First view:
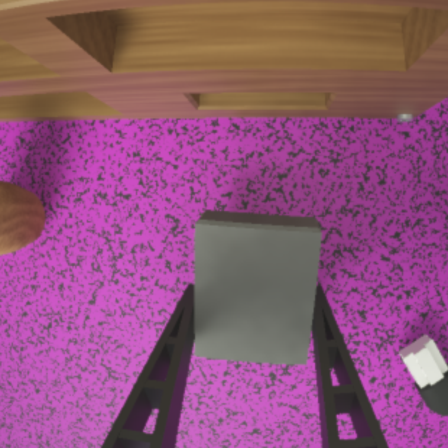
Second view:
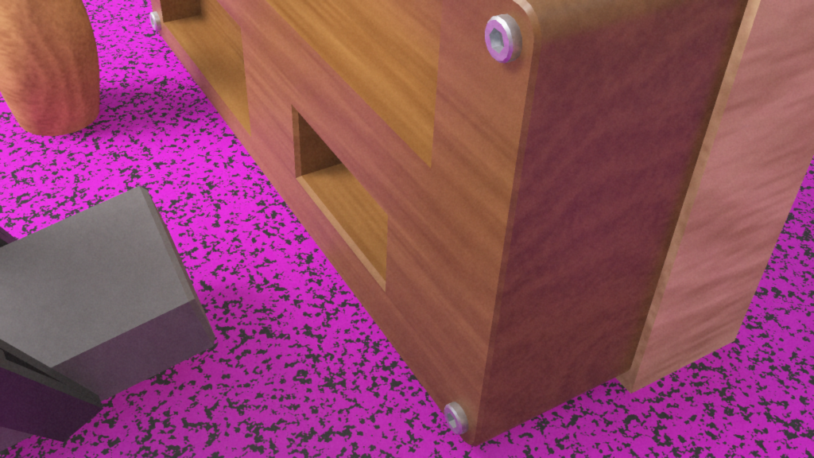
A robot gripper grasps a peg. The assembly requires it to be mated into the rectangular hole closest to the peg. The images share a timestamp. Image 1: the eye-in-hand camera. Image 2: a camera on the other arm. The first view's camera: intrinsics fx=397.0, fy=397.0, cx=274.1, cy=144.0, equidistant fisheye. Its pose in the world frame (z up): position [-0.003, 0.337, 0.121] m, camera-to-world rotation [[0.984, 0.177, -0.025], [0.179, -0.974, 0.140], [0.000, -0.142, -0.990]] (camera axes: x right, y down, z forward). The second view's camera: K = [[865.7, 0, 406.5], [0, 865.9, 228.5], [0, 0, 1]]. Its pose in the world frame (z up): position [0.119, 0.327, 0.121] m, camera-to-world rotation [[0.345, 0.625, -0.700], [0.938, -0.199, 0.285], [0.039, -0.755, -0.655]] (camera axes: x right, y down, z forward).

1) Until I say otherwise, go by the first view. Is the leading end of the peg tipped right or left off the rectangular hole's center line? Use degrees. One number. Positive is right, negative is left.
+3
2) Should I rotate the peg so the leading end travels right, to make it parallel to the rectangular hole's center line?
No
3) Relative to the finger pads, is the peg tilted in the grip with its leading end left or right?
Right
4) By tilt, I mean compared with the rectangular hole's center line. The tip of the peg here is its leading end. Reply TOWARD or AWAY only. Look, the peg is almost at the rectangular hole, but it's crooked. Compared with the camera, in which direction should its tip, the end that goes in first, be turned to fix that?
AWAY
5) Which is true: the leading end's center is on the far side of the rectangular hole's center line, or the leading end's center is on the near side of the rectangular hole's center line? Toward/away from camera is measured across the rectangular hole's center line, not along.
Far side
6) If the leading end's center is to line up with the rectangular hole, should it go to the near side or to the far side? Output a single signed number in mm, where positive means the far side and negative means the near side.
-4
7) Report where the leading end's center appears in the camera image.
[259, 218]
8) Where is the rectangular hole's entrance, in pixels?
[260, 101]
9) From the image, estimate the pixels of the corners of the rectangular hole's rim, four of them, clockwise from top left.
[187, 94], [333, 93], [325, 109], [199, 109]
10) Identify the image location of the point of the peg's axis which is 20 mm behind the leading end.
[255, 282]
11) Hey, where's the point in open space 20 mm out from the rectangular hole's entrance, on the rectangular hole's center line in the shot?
[260, 172]
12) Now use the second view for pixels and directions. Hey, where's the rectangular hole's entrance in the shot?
[336, 194]
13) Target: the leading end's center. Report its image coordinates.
[180, 260]
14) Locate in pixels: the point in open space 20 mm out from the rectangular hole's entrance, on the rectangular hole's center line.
[243, 225]
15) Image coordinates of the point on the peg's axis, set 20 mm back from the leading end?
[78, 307]
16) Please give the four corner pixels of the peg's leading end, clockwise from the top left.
[147, 190], [167, 228], [215, 336], [194, 298]
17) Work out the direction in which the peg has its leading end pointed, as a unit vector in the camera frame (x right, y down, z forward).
[0.88, -0.43, 0.20]
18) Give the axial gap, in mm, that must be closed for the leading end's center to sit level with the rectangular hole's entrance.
33 mm
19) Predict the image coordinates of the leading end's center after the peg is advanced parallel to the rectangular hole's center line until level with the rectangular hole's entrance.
[335, 208]
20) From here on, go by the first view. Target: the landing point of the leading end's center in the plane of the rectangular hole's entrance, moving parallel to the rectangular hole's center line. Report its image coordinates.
[259, 105]
